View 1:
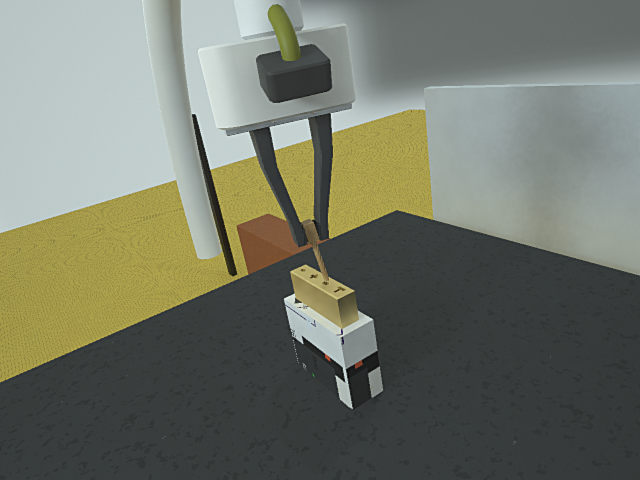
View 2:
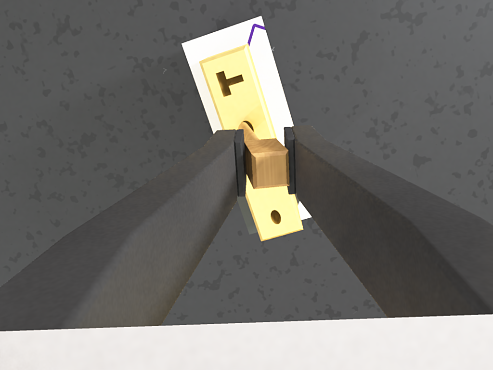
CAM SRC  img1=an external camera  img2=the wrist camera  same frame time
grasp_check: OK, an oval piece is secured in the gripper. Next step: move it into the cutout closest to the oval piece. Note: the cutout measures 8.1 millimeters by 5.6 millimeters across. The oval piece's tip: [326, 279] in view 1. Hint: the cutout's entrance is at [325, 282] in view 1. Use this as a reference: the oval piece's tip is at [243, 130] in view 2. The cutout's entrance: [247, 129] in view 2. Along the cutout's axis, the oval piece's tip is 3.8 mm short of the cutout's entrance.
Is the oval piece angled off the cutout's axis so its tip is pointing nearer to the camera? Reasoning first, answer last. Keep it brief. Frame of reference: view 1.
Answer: If it were straight, the oval piece would be seen about 62° from end-on
It's seen about 58° from end-on
Its back end leans 62 - 58 = 4° nearer to the camera, so its tip points further from the camera
=> no
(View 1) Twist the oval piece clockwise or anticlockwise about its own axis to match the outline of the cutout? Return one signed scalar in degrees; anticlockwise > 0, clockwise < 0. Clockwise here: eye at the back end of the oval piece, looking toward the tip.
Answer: 15
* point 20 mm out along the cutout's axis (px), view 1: [322, 265]
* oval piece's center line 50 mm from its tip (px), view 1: [311, 236]
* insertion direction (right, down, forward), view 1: [0.16, 0.91, 0.39]
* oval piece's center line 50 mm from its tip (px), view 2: [262, 157]
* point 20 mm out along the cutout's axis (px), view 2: [245, 140]
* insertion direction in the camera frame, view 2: [0.03, -0.33, 0.94]
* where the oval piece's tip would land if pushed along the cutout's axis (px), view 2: [244, 129]
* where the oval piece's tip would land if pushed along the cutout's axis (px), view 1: [327, 282]
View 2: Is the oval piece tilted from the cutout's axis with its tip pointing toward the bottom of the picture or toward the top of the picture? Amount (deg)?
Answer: down, 2°
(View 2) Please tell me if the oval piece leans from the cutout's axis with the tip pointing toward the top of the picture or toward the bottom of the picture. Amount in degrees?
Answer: down, 2°
